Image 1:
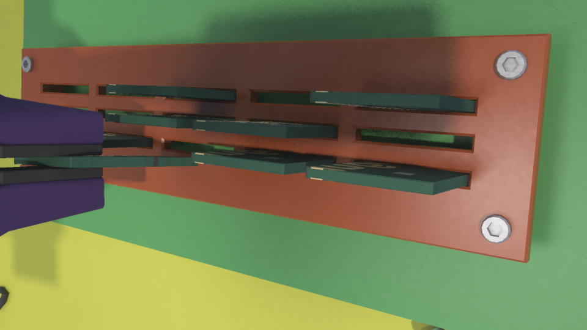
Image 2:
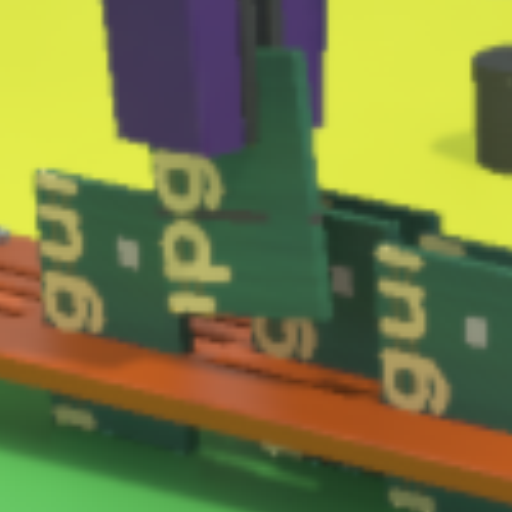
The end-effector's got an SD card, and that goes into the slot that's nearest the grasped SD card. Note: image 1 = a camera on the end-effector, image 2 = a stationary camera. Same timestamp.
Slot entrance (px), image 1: [195, 148]
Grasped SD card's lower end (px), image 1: [166, 160]
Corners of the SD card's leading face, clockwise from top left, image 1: [138, 155], [198, 157], [198, 166], [138, 163]
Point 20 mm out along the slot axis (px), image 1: [134, 150]
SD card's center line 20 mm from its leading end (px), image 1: [93, 160]
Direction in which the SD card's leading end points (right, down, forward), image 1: [0.64, 0.00, 0.77]
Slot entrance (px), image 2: [287, 376]
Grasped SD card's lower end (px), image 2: [249, 315]
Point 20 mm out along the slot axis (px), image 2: [277, 214]
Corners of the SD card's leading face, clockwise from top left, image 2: [167, 312], [180, 309], [333, 319], [321, 322]
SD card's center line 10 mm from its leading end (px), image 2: [240, 232]
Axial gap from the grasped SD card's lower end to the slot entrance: 0.78 cm
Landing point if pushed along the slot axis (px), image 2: [253, 378]
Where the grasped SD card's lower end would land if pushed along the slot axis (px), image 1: [189, 159]
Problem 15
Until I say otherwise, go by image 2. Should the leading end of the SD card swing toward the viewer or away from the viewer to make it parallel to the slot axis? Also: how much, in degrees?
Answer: 6° away
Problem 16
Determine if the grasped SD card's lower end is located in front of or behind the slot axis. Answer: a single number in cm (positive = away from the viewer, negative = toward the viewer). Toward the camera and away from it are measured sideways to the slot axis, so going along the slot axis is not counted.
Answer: -0.05
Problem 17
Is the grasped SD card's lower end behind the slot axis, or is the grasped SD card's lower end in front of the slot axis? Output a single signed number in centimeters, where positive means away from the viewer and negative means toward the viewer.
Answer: -0.05
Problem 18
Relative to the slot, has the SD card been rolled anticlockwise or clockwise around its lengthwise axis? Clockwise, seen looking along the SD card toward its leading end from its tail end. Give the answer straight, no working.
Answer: Anticlockwise
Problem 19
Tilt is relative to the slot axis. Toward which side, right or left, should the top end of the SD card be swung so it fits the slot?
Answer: right
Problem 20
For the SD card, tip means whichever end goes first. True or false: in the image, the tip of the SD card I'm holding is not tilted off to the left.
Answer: True
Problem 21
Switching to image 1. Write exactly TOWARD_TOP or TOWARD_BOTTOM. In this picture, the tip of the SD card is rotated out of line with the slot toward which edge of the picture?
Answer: TOWARD_BOTTOM
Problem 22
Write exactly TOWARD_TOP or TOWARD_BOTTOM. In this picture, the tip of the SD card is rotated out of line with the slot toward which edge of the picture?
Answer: TOWARD_BOTTOM
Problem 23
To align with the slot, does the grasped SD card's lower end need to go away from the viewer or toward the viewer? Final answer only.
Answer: Toward
